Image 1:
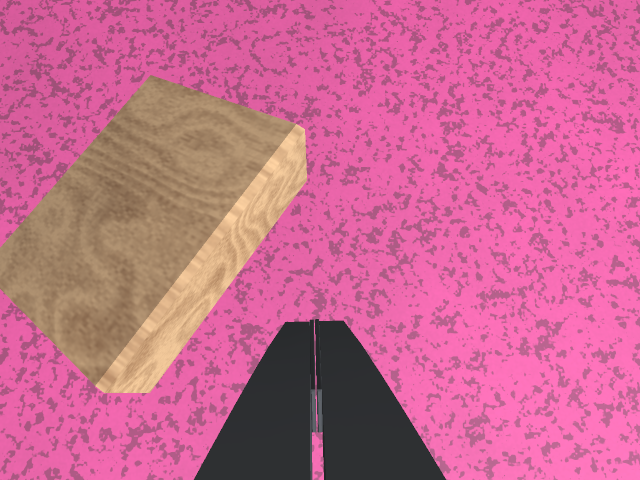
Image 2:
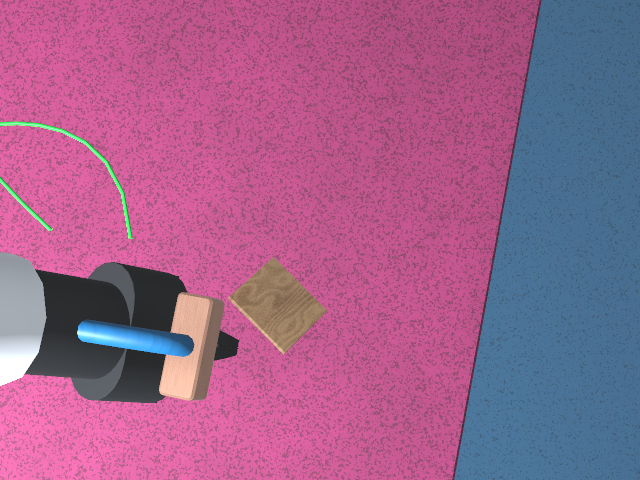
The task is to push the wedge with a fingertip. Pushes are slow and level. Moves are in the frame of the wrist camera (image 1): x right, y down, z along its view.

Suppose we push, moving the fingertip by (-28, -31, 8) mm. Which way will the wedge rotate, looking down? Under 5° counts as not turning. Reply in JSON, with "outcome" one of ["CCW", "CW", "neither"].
{"outcome": "CCW"}

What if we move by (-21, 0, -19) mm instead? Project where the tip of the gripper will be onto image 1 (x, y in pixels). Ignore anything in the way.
(186, 356)
